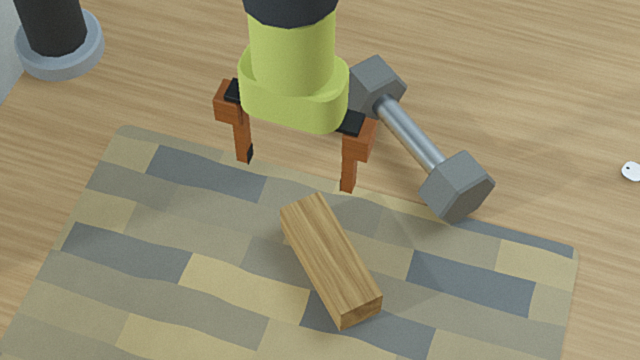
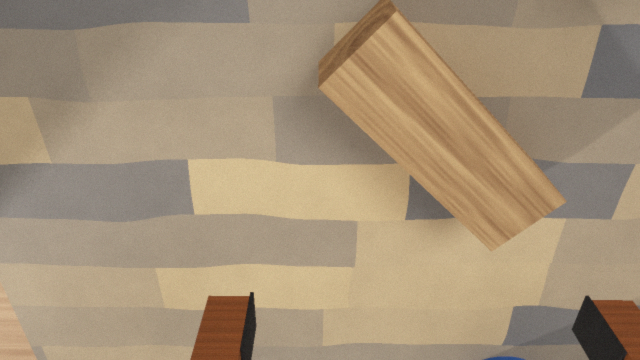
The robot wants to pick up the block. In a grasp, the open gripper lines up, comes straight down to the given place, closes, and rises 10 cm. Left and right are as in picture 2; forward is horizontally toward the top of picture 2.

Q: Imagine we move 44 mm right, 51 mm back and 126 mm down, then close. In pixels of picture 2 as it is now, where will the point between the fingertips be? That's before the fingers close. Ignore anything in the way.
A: (449, 200)

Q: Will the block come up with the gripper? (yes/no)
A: no

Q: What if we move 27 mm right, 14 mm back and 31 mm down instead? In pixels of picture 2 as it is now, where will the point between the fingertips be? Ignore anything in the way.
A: (481, 268)

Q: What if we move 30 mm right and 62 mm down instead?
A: (471, 177)
